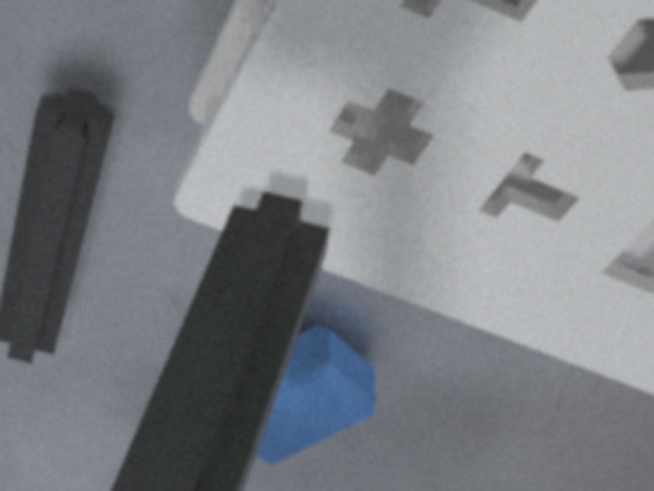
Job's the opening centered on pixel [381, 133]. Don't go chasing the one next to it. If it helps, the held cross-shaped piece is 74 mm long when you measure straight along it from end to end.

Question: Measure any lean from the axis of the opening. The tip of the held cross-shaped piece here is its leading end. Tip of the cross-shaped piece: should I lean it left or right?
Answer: Left.
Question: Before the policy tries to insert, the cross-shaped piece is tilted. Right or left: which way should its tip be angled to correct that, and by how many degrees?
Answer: Left, 15 degrees
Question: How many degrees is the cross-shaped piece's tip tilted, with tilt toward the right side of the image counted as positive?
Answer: 15°
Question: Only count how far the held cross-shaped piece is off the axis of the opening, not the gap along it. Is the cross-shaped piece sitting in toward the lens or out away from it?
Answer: out
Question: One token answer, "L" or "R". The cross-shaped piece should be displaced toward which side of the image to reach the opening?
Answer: R
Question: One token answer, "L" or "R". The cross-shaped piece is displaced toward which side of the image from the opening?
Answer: L
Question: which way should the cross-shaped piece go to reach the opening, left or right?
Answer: right
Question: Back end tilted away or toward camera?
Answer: away
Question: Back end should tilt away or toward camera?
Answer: toward
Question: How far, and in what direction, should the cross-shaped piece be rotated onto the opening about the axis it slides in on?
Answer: 21 degrees clockwise
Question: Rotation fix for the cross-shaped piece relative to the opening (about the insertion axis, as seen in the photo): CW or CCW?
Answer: CW
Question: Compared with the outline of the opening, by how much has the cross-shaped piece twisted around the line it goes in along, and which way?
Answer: Anticlockwise, 21°.
